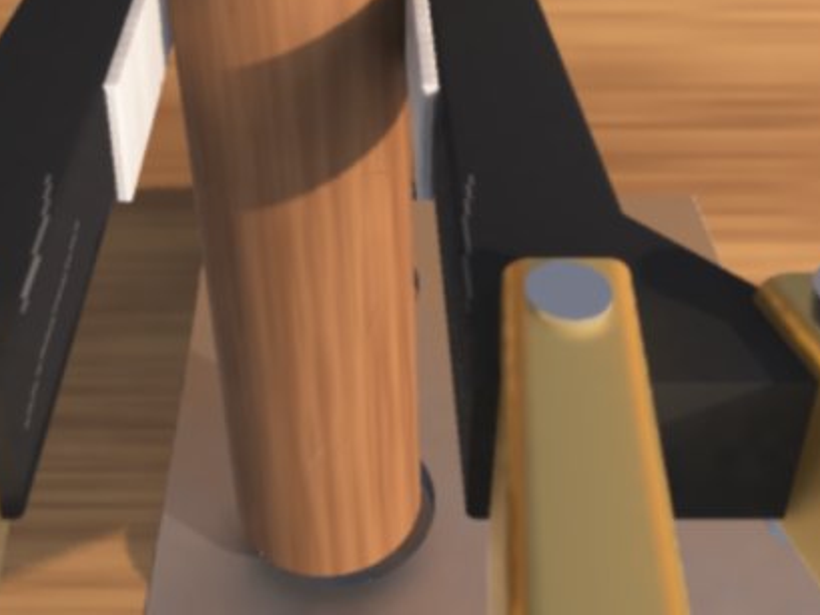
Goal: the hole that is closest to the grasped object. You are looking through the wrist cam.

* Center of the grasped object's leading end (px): [328, 493]
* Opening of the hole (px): [338, 498]
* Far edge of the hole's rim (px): [335, 423]
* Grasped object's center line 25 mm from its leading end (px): [315, 334]
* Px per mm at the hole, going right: 8.3
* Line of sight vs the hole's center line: 39°
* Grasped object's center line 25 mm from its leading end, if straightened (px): [321, 335]
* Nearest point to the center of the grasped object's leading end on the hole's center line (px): [338, 478]
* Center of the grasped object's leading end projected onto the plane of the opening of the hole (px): [329, 514]

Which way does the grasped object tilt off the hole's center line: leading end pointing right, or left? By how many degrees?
1° right

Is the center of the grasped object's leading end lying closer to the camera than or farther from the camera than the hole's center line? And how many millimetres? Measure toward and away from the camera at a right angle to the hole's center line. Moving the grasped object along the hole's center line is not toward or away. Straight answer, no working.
2.1 mm closer
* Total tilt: 1°
